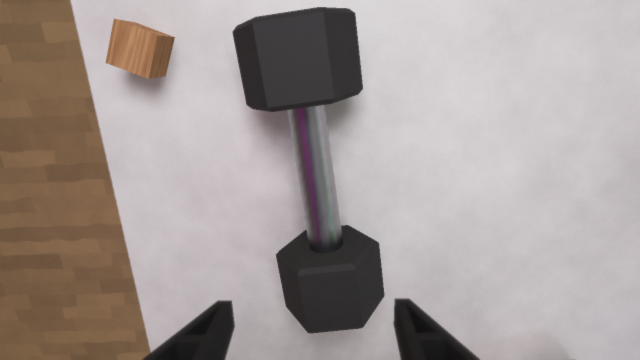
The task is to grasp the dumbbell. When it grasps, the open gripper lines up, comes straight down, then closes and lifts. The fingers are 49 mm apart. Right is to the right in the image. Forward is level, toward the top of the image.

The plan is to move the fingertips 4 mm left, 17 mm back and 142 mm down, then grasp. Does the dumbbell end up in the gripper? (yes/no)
no

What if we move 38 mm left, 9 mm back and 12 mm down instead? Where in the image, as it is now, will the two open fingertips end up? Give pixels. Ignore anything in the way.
[133, 310] and [274, 309]

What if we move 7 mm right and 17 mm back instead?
[259, 358] and [413, 357]
